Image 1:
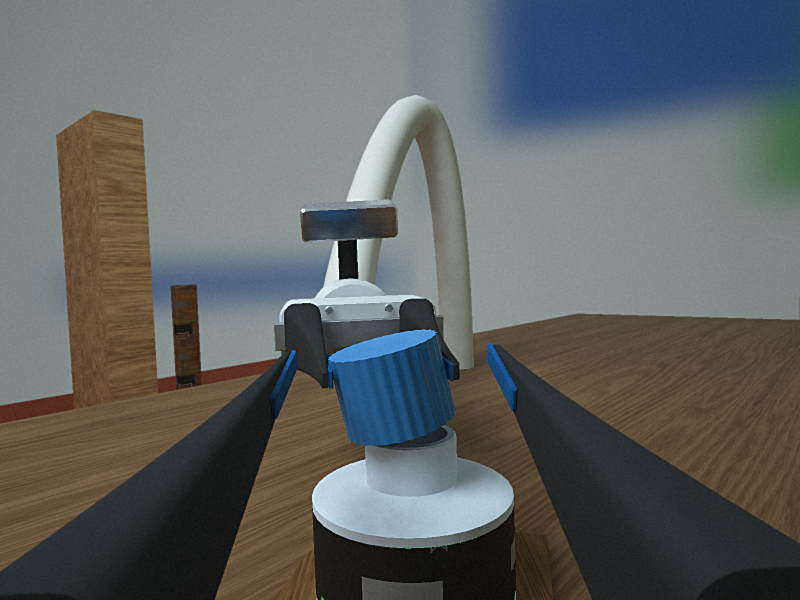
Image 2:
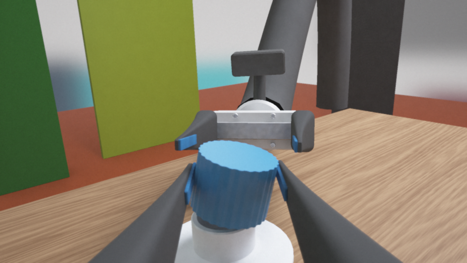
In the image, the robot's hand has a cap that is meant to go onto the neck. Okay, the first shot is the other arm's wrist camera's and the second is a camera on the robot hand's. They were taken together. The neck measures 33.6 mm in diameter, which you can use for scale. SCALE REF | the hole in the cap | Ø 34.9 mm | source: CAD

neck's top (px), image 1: [410, 433]
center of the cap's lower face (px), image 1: [401, 422]
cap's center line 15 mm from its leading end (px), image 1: [391, 383]
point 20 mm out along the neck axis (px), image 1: [408, 379]
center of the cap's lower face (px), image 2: [228, 206]
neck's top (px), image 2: [223, 214]
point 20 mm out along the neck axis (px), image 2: [221, 179]
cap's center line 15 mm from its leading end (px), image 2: [233, 180]
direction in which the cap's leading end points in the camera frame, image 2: [-0.18, 0.95, 0.27]
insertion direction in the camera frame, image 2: [0.03, 0.96, 0.29]
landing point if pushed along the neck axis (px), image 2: [229, 214]
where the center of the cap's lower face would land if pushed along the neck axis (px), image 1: [402, 434]

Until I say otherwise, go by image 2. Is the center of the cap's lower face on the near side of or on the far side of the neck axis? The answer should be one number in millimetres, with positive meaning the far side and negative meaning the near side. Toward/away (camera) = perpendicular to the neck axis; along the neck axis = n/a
0.2

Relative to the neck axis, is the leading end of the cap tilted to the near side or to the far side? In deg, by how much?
0 deg

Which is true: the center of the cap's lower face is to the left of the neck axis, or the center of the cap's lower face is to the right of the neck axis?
right

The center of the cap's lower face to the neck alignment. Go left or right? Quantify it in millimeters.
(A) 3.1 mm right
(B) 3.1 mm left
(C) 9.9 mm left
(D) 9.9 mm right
B

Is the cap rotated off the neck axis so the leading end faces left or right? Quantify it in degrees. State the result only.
left, 12 deg

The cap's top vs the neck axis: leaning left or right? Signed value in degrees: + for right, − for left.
12

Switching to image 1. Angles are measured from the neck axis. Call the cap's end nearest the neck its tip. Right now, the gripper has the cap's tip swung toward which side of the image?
Right
